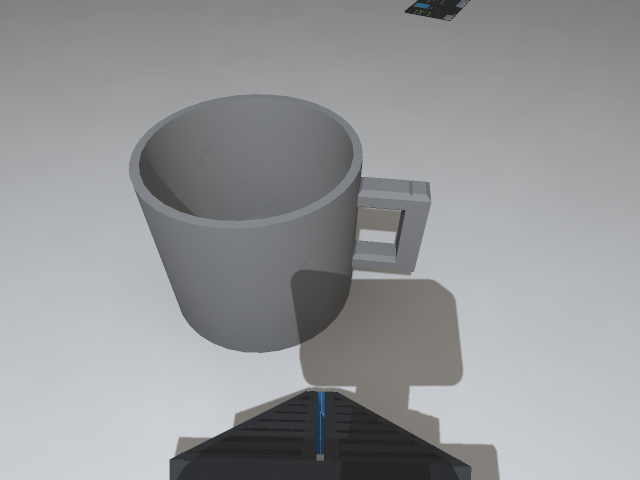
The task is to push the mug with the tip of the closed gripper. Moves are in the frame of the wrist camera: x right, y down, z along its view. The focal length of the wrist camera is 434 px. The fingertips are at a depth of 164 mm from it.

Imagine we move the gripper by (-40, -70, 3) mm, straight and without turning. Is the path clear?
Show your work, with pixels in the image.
Path of the gripper's tip: (321, 410) to (217, 226)
Height above the table: 7 mm to 53 mm
After 37 mm, a finger hits the mug at (257, 305).
Answer: No.
